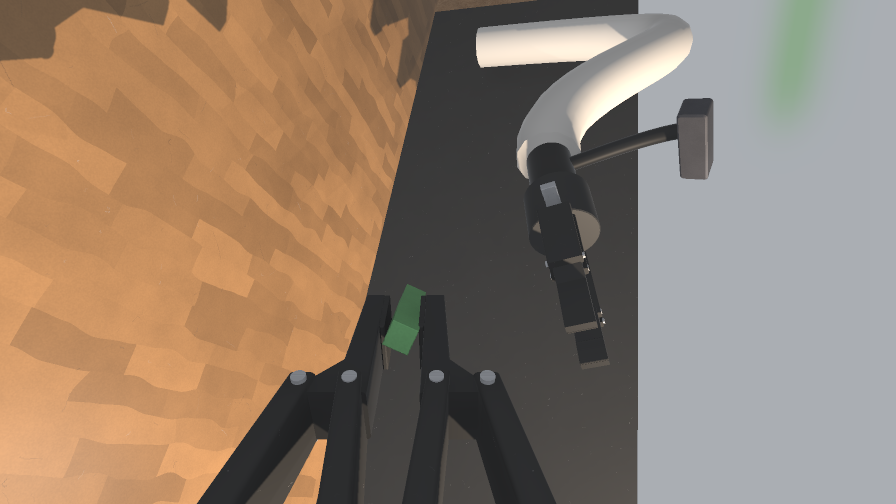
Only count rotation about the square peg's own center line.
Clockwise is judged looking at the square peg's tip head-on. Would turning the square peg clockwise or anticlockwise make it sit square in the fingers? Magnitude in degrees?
Clockwise, 25 degrees
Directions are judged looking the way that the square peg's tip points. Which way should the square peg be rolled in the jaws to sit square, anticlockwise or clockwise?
Anticlockwise
